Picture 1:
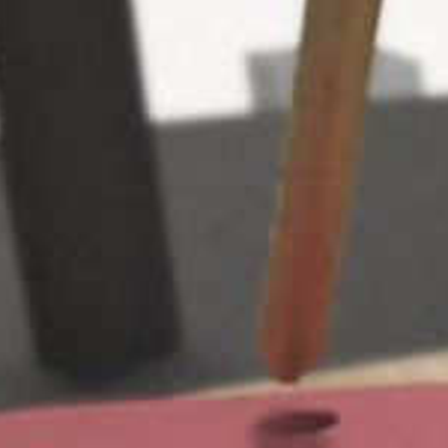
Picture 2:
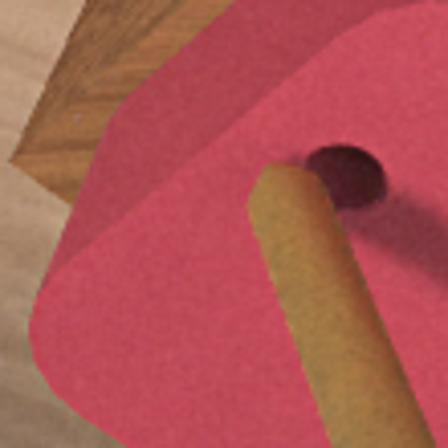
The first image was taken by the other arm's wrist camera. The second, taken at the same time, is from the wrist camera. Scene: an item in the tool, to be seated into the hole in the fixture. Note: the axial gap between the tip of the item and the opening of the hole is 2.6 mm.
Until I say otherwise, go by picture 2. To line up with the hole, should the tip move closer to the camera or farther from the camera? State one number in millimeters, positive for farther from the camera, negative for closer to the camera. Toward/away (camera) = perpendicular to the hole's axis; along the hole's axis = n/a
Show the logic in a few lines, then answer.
Picture 2: tip at (276, 174), hole at (343, 180)
Picture 1: tip at (285, 377), hole at (300, 421)
Let g be the gap along the axis, d the offset away from picture 2's camera, and s the offset to the right in picture 2
s ≈ -5.1 mm
In picture 2 it looks 0.6 mm out along the axis: 0.62 g + 0.78 d + 0.02 s = 0.6
In picture 1 it looks 4.1 mm out along the axis: 0.95 g - 0.12 d - 0.29 s = 4.1
Solving: g = 2.6 mm, d = -1.2 mm
So: 1.2
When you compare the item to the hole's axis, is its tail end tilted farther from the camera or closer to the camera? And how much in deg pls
6° closer
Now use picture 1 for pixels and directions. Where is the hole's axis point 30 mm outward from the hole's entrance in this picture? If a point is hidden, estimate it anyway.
(257, 74)
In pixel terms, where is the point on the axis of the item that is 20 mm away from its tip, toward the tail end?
(316, 179)
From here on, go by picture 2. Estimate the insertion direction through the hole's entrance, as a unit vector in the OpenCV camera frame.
[0.02, -0.58, 0.81]
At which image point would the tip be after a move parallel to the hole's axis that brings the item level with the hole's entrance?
(281, 153)
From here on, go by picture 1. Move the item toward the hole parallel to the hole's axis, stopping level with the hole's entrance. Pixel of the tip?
(289, 405)
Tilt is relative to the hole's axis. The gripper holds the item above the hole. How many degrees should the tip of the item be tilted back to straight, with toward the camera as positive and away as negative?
+17°
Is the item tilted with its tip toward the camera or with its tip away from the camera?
It's tilted 17° with its tip away from the camera.
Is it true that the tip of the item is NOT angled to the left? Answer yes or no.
no
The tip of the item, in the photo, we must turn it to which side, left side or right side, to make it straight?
right
